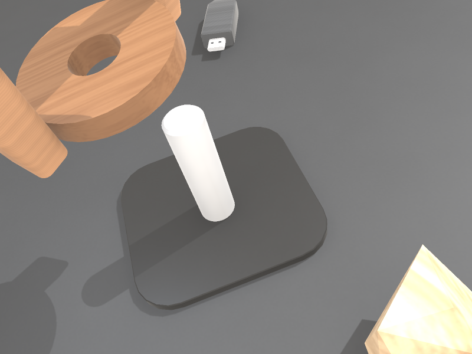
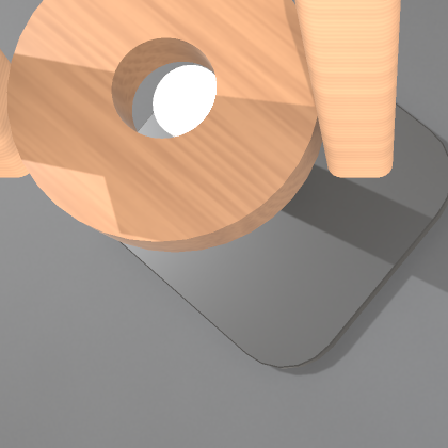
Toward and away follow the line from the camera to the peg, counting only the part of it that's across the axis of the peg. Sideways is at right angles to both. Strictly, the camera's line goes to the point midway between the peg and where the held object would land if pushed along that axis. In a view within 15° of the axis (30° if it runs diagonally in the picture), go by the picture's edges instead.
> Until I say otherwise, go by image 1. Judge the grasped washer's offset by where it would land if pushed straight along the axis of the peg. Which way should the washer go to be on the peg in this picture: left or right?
right
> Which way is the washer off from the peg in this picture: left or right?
left
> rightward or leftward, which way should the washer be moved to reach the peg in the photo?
rightward
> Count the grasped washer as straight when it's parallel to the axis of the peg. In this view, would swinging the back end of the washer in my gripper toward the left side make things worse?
Yes
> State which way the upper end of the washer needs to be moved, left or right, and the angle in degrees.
Right, 6 degrees
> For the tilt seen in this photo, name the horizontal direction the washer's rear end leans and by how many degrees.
Left, 6°
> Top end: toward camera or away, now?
toward
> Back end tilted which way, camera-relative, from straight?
Toward the camera.
